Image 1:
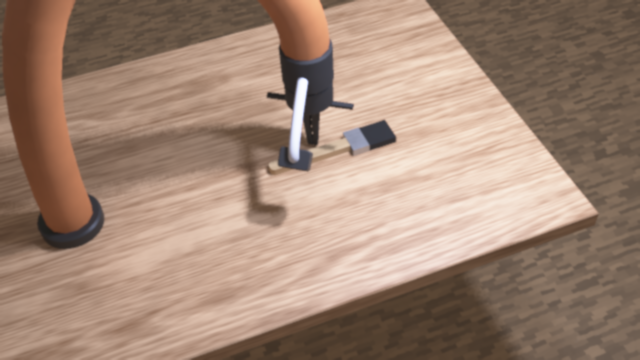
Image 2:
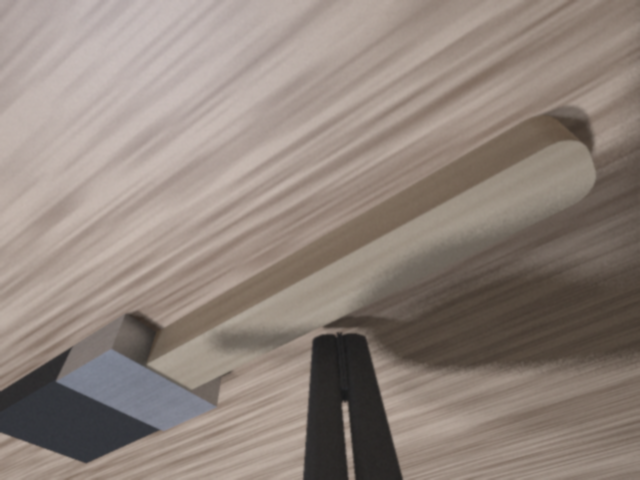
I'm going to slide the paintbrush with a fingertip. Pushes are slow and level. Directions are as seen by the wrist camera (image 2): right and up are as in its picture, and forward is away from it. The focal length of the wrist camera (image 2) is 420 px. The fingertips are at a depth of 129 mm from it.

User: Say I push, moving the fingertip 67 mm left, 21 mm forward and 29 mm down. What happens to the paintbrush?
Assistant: It slides, and turns clockwise by about 10° (seen from above).
